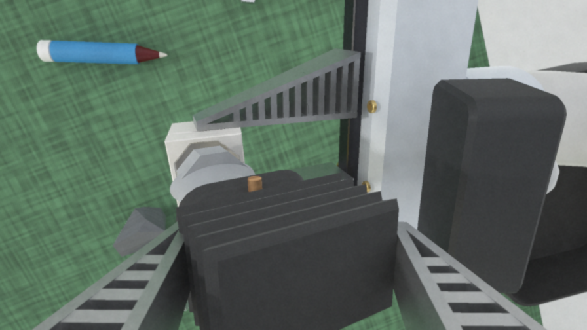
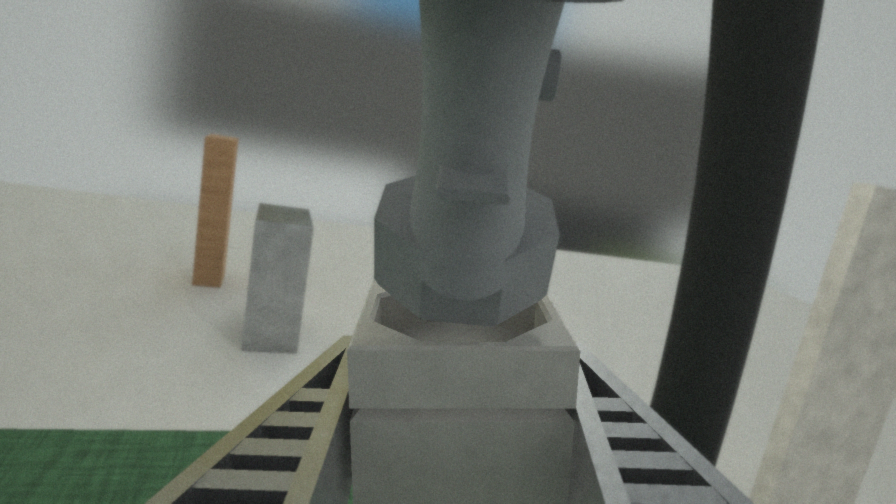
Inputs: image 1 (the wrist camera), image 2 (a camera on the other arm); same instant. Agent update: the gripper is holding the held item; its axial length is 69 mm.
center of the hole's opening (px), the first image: (209, 171)
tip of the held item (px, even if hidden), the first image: (208, 176)
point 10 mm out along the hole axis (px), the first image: (208, 183)
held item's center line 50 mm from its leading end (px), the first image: (273, 241)
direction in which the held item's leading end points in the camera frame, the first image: [-0.48, -0.26, 0.84]
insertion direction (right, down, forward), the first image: [-0.19, -0.37, 0.91]
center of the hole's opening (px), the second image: (459, 306)
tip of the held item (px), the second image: (460, 273)
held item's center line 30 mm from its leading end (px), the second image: (487, 23)
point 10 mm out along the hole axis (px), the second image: (461, 230)
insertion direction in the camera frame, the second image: [-0.01, 0.97, 0.26]
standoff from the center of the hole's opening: 4.5 mm
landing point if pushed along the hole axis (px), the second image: (460, 306)
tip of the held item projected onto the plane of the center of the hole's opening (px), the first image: (209, 171)
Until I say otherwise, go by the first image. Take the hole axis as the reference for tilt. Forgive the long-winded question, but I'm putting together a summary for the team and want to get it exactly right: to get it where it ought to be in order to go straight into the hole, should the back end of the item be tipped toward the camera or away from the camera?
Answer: Away
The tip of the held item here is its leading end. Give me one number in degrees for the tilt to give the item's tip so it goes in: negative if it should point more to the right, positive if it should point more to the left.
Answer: -17°
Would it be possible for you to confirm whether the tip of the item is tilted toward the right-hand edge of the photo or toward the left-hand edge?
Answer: It is tilted toward the left-hand edge.
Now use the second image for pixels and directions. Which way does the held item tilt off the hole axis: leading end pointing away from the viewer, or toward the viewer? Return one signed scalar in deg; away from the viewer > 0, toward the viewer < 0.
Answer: 18
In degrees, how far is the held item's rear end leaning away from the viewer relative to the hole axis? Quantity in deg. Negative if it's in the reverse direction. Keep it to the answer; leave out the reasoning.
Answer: -18
